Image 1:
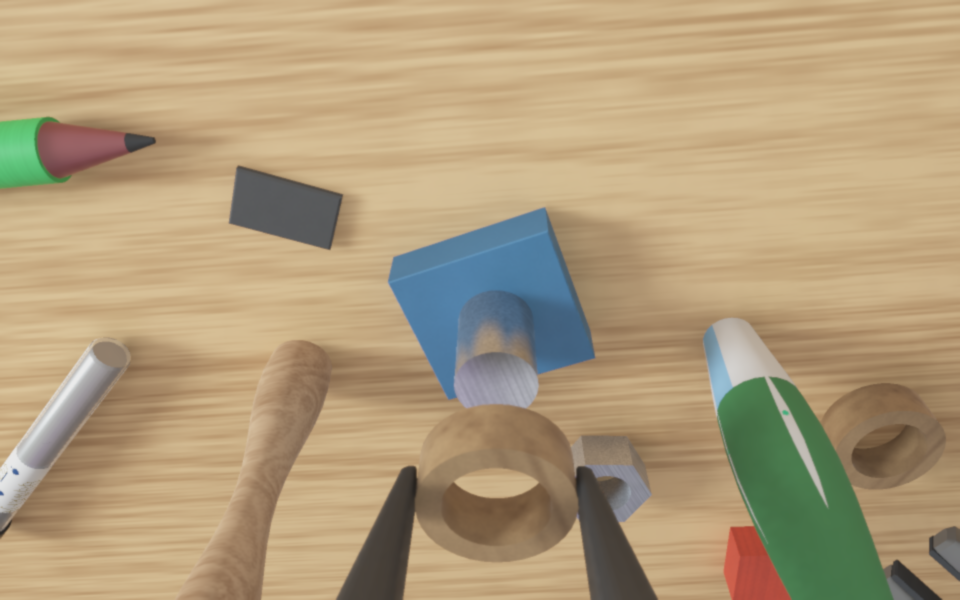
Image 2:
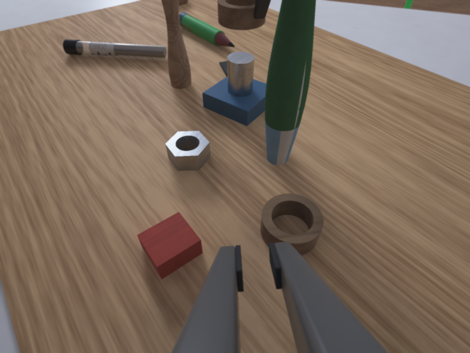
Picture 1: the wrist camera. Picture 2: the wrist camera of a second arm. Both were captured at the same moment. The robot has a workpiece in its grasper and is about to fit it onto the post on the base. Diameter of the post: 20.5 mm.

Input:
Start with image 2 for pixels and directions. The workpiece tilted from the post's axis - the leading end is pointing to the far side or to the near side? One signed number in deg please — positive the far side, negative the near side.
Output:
0
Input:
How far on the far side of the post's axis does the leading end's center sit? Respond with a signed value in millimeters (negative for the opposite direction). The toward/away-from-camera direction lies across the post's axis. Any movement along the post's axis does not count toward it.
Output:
0
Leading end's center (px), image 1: (496, 461)
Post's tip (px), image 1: (496, 385)
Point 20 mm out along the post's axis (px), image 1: (496, 443)
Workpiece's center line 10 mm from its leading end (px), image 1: (496, 496)
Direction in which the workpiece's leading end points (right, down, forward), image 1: [0.02, -0.54, 0.84]
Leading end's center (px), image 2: (241, 21)
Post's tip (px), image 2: (240, 57)
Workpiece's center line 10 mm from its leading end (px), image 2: (241, 5)
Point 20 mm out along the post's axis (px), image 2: (241, 30)
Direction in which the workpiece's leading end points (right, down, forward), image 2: [0.01, 0.70, 0.72]
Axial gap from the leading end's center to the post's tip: 26 mm
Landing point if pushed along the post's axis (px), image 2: (241, 57)
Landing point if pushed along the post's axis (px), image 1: (496, 384)
